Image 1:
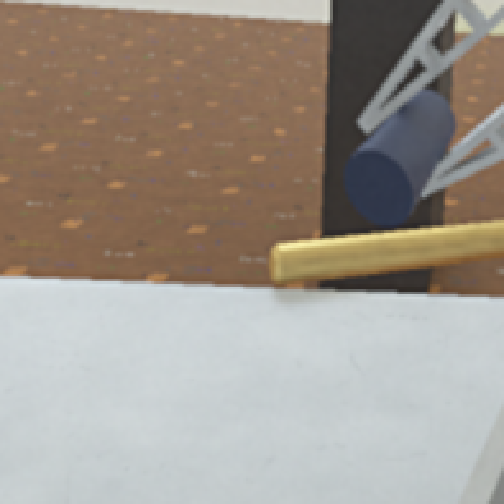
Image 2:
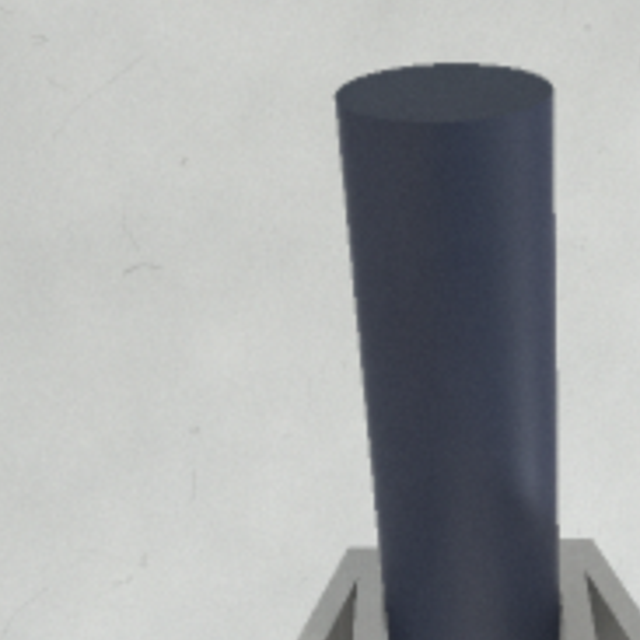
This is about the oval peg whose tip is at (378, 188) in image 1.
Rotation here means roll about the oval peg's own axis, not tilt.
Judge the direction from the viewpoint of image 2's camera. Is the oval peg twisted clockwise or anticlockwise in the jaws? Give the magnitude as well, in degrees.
8° clockwise

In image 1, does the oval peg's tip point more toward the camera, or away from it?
Toward

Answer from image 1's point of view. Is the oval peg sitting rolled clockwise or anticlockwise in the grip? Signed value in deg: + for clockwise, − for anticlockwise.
8

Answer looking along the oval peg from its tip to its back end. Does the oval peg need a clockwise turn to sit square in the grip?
No

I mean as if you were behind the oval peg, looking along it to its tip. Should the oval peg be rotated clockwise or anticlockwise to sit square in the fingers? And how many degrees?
8° clockwise
